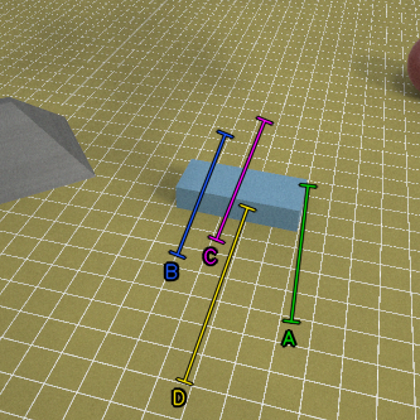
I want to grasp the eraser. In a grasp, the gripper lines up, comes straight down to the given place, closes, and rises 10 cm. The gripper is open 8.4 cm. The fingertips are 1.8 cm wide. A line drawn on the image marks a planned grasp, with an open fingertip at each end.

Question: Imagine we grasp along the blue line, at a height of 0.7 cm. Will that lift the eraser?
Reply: Yes.
